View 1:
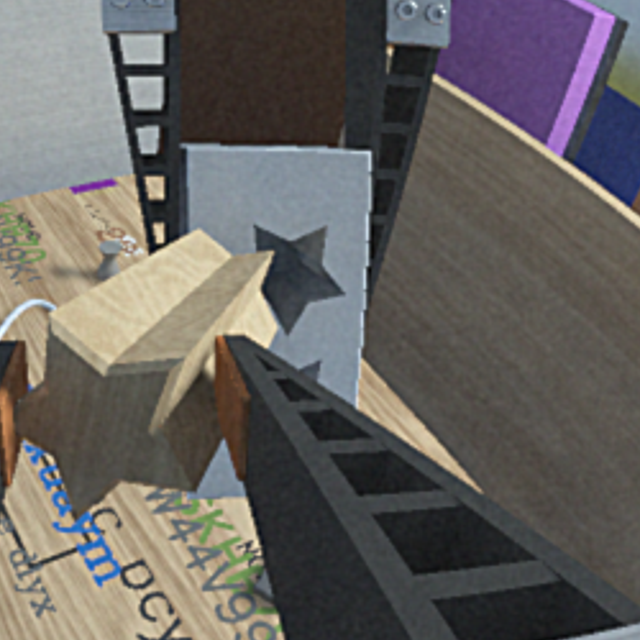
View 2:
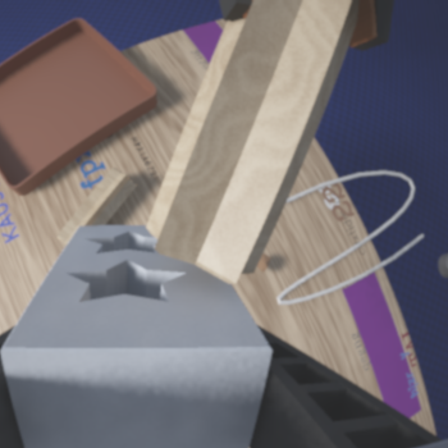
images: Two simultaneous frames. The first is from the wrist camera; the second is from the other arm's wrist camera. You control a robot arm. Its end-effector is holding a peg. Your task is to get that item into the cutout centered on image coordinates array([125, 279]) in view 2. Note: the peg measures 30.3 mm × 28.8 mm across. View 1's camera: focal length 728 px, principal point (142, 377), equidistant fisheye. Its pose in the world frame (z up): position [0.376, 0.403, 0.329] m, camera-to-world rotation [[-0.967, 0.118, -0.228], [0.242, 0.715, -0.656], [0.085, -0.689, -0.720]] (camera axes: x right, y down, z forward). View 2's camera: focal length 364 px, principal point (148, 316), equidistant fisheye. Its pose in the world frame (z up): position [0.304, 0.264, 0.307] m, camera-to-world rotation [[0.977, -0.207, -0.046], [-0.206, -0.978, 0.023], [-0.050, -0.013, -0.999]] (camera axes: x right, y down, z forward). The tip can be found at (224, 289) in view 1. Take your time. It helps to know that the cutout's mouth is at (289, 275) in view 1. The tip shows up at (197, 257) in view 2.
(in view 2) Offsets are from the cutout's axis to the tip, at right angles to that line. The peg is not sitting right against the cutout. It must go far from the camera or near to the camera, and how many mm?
Near to the camera, by 3.4 mm.

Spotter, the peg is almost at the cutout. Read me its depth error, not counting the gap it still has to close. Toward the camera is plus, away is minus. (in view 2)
-3.4 mm

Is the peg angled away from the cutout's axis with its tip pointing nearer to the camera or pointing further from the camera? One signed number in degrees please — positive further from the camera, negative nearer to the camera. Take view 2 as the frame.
-1

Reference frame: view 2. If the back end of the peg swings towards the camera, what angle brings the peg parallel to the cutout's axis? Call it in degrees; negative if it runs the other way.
1

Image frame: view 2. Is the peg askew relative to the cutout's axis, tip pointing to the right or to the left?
Left

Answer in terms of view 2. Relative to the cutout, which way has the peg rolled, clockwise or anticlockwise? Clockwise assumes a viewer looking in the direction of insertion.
Clockwise

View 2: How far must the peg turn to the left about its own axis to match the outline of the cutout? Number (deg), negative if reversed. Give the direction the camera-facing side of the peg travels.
-14
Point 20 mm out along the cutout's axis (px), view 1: (309, 293)
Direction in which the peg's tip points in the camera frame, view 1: [0.29, -0.32, 0.90]
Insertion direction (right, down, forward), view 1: [-0.04, -0.33, 0.94]
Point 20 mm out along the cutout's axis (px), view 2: (124, 197)
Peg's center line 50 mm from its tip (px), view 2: (274, 70)
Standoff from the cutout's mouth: 5.1 mm
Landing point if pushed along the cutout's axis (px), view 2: (196, 276)
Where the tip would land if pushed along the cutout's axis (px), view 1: (221, 284)

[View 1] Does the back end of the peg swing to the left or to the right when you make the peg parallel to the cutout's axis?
Right

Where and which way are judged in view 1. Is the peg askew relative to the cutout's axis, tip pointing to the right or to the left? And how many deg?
Right, 19 degrees
